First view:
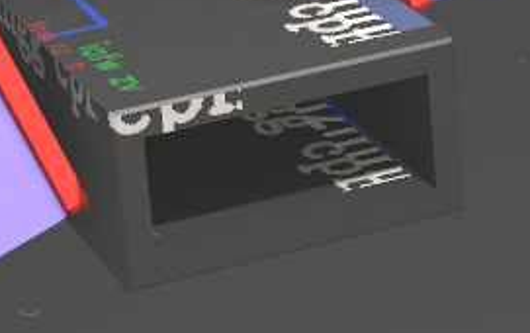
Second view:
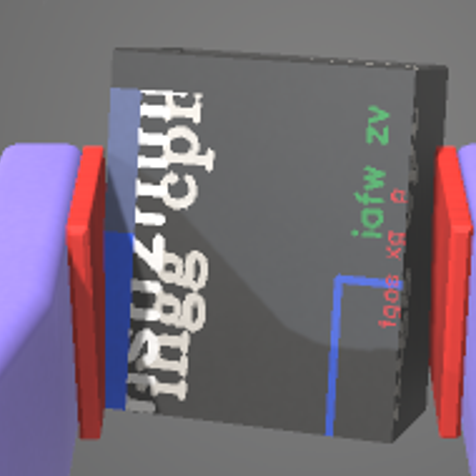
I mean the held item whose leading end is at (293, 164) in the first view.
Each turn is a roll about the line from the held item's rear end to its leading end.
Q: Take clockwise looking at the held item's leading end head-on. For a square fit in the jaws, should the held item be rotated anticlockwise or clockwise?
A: Anticlockwise
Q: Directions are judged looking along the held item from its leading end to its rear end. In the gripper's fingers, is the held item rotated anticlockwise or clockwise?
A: Clockwise
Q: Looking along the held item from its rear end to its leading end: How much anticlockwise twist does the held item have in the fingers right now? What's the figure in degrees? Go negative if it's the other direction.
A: 17
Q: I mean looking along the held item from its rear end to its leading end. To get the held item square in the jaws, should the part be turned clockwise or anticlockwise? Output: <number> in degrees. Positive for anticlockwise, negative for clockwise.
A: -17
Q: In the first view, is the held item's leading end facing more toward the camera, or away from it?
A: Toward
